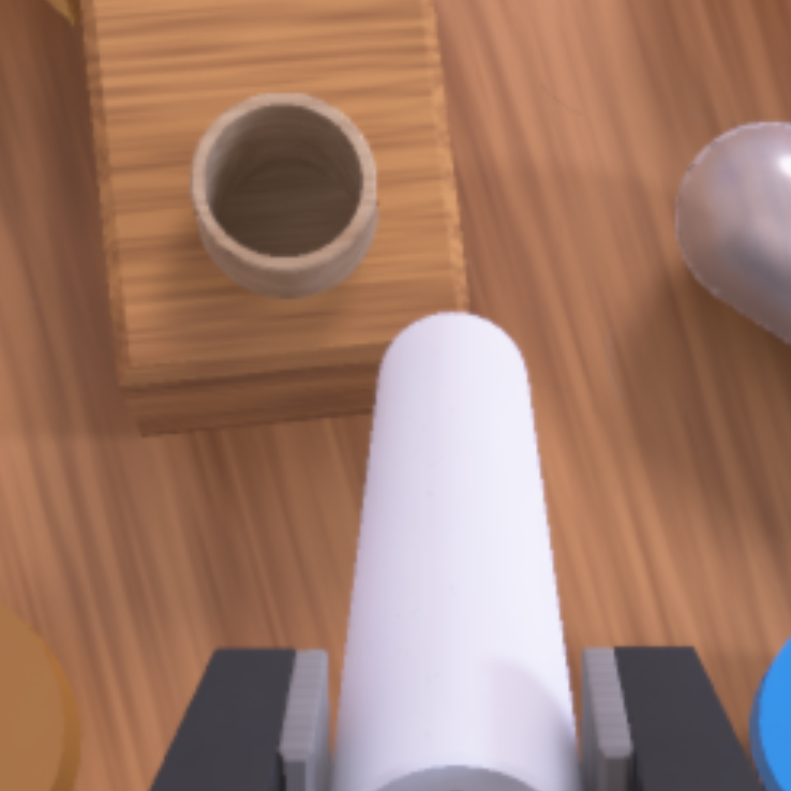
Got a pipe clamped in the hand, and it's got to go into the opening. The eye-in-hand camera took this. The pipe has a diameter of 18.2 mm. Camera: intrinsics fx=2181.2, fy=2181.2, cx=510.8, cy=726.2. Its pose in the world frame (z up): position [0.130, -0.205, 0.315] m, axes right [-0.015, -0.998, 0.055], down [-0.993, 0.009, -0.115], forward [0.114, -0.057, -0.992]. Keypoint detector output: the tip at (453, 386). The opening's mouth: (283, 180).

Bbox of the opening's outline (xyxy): [203, 104, 362, 257]
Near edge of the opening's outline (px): (285, 257)
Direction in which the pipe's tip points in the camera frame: [-0.03, -0.39, 0.92]
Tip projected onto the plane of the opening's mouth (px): (449, 417)

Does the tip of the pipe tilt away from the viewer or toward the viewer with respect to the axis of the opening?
Away

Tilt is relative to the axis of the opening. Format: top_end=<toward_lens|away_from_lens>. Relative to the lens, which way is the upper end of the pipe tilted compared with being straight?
top_end=toward_lens

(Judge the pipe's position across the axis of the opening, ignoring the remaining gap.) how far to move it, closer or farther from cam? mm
farther, 31.9 mm

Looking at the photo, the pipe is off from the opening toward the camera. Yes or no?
Yes

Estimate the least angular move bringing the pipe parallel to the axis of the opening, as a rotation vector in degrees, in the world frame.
[2, 30, 0]

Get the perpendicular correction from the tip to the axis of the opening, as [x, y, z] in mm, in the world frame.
[31.4, 21.2, 0.0]

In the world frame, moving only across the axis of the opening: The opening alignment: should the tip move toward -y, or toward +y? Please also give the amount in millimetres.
+y, 21.2 mm

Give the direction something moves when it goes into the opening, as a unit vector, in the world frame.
[0.00, 0.00, -1.00]

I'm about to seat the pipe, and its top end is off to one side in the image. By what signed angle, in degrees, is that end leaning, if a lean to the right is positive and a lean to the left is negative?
-2°
